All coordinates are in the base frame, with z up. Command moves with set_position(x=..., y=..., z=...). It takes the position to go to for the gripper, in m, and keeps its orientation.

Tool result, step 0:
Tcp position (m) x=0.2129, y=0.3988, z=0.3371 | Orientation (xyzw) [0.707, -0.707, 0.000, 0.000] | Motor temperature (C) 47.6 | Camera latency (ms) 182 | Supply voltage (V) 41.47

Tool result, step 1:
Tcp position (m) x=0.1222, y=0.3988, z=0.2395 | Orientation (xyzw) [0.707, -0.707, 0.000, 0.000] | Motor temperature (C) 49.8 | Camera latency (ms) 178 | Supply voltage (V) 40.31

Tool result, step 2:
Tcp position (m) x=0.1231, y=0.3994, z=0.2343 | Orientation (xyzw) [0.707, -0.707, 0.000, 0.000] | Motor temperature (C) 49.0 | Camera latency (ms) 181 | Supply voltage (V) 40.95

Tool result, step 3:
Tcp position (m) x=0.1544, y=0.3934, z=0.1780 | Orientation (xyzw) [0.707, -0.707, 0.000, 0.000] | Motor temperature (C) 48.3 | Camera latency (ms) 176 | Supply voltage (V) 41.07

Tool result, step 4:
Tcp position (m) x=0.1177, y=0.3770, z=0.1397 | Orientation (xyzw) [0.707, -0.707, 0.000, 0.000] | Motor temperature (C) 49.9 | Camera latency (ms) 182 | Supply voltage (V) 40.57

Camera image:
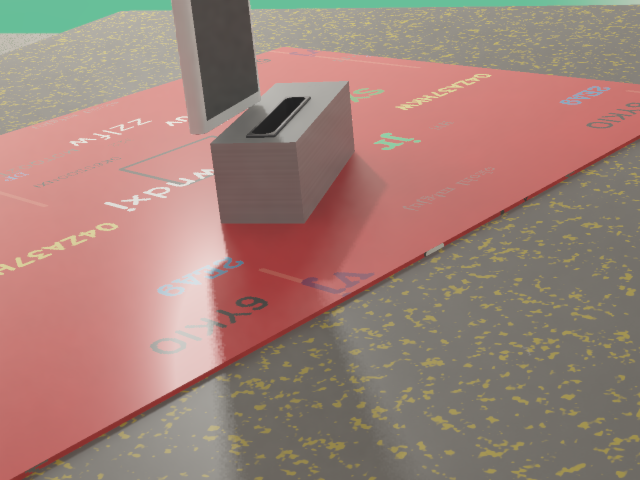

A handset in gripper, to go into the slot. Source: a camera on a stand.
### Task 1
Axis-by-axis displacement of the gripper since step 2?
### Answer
x=-0.0054, y=-0.0224, z=-0.0946

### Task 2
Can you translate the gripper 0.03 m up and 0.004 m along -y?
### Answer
set_position(x=0.1177, y=0.3730, z=0.1697)
